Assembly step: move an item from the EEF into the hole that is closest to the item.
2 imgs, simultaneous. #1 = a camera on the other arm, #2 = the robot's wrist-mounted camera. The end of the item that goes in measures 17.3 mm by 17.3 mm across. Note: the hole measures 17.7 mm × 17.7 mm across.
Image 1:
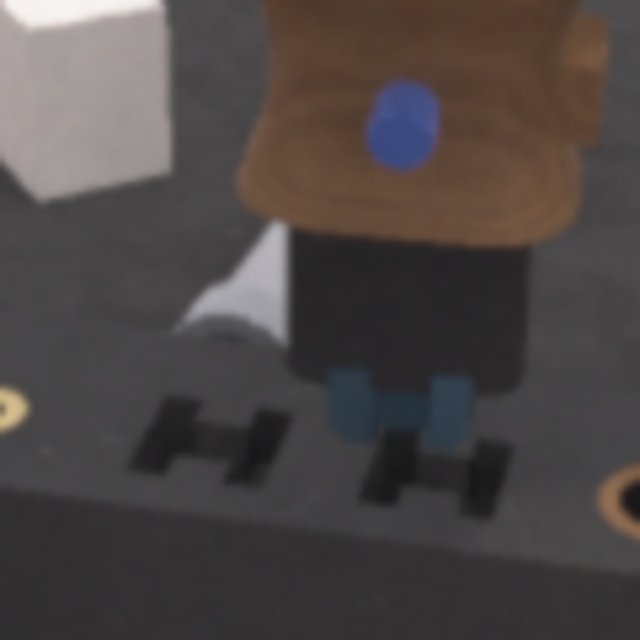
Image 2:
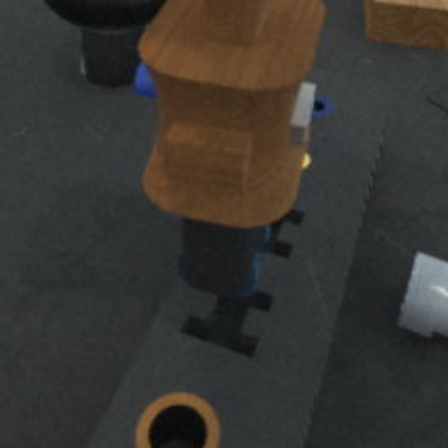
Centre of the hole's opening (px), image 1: (437, 472)
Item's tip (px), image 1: (404, 415)
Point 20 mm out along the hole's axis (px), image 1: (443, 343)
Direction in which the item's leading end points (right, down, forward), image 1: [-0.12, 0.83, 0.54]
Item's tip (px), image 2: (225, 267)
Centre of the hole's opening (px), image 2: (229, 313)
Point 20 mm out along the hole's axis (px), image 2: (234, 256)
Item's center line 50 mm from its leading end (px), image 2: (234, 96)
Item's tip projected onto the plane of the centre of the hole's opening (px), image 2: (222, 296)
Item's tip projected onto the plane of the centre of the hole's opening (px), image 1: (402, 481)
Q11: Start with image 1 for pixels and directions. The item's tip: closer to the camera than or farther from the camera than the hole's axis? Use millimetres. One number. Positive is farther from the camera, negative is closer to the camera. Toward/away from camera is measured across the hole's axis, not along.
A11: -2.4
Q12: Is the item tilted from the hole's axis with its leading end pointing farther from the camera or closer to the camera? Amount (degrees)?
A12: Farther, 1°
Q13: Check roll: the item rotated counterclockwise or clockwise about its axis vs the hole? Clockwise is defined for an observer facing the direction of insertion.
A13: Counterclockwise
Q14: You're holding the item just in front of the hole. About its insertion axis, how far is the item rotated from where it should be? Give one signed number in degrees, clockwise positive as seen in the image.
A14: -6°
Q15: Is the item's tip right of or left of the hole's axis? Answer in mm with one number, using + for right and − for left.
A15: -4.5
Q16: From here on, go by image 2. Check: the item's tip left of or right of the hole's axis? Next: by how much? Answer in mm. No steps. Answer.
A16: Left, 1.9 mm
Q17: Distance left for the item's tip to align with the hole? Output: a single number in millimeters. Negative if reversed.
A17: -1.9
